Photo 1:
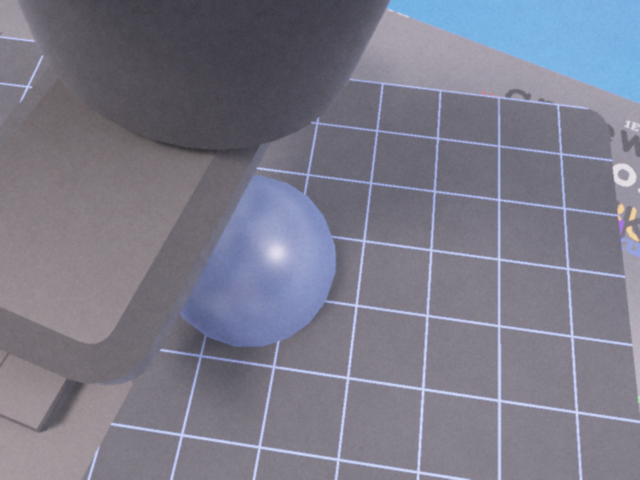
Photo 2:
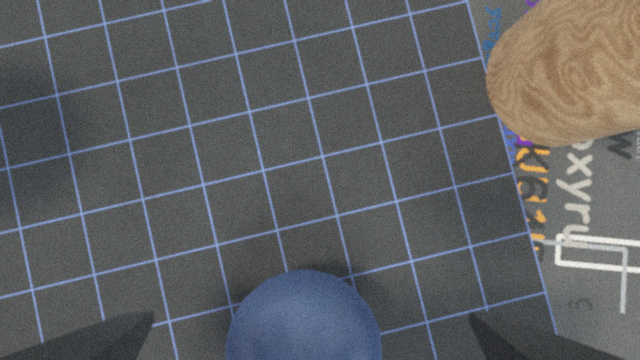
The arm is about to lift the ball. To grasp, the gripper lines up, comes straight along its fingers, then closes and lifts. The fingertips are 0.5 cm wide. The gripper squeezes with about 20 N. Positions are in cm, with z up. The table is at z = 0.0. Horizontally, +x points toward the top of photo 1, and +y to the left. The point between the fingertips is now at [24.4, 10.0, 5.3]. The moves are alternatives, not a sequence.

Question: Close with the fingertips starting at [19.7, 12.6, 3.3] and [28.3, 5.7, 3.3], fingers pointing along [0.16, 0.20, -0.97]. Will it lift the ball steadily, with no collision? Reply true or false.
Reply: true

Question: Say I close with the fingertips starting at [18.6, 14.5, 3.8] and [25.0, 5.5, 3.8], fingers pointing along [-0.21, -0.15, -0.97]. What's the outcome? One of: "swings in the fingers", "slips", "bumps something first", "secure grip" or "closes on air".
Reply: secure grip

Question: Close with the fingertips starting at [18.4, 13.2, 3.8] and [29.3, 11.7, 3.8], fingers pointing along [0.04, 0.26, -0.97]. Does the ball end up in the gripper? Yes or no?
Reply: No

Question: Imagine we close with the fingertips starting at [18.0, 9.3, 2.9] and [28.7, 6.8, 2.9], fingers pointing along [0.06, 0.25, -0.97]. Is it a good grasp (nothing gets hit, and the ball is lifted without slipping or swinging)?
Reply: Yes.

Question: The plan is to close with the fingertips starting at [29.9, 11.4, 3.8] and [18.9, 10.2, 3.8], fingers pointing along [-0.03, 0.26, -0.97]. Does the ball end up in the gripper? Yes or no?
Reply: No
